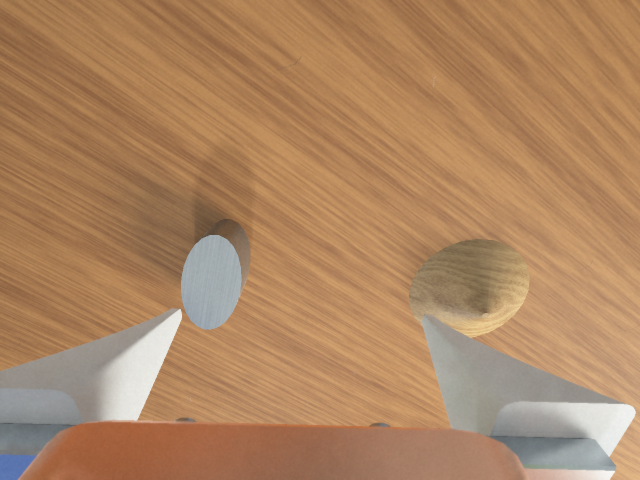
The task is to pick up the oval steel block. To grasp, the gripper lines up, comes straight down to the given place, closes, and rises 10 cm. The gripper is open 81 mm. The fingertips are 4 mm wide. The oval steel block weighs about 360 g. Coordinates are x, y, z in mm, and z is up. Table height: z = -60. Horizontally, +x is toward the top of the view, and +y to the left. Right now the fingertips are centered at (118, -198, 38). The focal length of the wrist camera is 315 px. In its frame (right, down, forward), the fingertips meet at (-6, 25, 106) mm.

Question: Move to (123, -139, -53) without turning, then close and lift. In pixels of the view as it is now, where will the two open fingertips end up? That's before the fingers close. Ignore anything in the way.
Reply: (145, 210) and (281, 213)

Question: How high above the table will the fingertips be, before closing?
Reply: 7 mm

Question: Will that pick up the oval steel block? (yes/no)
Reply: no
